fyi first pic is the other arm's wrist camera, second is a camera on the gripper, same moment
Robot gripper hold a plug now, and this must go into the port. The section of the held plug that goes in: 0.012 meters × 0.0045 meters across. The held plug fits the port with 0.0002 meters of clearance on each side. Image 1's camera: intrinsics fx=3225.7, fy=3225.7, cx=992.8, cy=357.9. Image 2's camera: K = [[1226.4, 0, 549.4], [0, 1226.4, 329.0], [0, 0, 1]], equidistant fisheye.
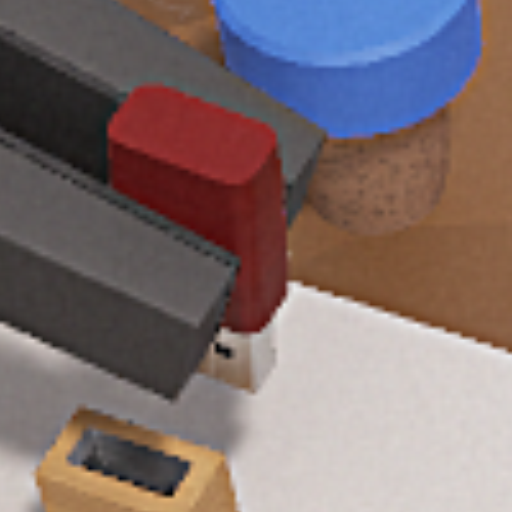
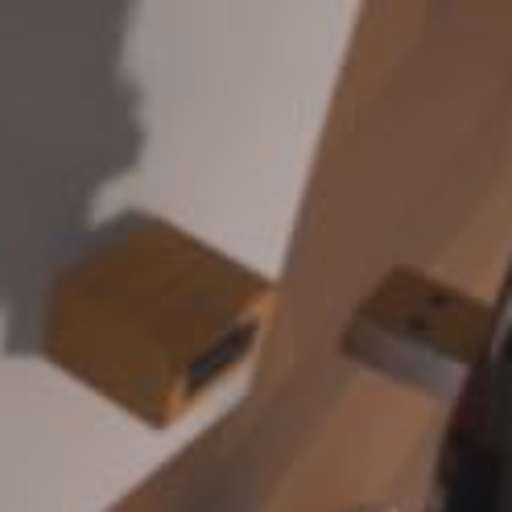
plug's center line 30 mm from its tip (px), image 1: (196, 169)

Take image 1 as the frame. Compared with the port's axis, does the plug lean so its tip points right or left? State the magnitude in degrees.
left, 5°

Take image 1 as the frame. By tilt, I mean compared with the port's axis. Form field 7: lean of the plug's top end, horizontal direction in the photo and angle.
Right, 5°
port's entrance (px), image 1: (129, 462)
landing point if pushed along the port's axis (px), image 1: (227, 418)

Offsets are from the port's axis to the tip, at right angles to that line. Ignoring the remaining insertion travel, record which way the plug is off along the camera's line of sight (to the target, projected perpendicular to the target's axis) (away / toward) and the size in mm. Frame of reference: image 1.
Away, 2.4 mm

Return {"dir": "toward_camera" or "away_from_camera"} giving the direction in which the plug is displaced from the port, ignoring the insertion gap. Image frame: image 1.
{"dir": "away_from_camera"}
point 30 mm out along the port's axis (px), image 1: (77, 279)
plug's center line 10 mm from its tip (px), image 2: (464, 350)
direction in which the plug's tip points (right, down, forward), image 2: [-0.91, -0.41, 0.08]
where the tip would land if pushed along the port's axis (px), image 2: (279, 257)

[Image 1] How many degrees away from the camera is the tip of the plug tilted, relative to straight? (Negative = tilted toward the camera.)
2°

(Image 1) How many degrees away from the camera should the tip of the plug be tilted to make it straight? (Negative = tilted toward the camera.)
-2°
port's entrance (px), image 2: (222, 357)
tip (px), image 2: (367, 306)

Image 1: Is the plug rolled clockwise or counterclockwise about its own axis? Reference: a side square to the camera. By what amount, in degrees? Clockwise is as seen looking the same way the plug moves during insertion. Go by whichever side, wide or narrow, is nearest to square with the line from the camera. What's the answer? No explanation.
clockwise, 32°
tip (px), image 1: (213, 359)
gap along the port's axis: 10.1 mm

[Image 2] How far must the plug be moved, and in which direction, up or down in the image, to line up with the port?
10.9 mm down
